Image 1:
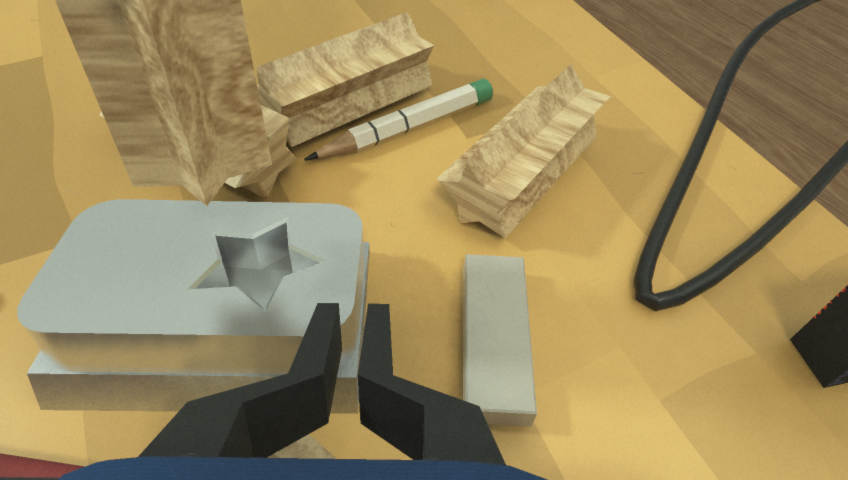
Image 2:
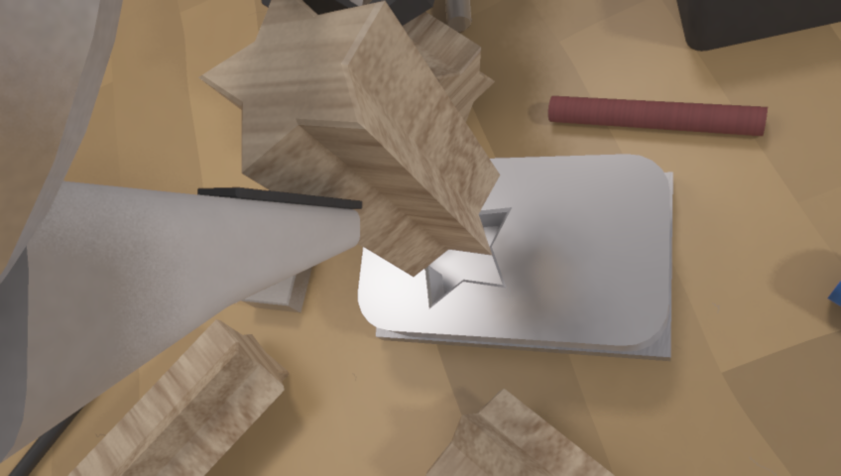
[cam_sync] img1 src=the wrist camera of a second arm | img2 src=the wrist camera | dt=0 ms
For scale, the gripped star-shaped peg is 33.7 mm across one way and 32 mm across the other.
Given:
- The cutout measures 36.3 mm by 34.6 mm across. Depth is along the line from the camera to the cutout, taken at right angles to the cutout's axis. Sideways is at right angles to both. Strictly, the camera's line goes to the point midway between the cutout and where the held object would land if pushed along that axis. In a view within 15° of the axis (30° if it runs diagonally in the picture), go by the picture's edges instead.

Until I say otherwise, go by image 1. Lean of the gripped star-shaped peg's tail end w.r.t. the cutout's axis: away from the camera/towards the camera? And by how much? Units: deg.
Towards, 1°
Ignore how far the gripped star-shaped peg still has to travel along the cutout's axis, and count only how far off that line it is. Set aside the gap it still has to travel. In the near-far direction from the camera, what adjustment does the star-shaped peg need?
Move it nearer the camera.
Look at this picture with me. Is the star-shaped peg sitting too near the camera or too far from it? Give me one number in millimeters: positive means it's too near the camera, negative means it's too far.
-3 mm
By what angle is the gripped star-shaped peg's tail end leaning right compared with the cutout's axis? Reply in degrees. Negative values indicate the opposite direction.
0
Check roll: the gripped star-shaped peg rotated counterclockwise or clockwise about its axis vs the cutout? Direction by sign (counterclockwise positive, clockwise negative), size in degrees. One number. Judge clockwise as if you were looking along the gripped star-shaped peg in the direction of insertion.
-1
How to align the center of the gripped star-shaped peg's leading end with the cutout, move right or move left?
Right
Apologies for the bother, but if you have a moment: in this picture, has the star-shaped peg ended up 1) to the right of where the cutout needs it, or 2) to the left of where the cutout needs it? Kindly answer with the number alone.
2
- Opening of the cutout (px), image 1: (256, 259)
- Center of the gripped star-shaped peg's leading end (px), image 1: (204, 164)
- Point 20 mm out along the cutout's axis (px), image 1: (244, 209)
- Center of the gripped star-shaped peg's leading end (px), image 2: (442, 214)
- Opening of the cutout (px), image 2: (455, 246)
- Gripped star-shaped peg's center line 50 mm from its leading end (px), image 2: (358, 134)
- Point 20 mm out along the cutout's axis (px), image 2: (433, 229)
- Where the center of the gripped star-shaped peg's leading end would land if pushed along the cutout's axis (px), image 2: (478, 246)
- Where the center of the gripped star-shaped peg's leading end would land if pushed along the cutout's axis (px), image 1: (231, 258)
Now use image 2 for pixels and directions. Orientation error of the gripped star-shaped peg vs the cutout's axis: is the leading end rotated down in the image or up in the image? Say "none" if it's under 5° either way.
none
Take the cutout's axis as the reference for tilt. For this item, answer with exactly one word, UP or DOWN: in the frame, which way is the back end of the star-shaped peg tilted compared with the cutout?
UP
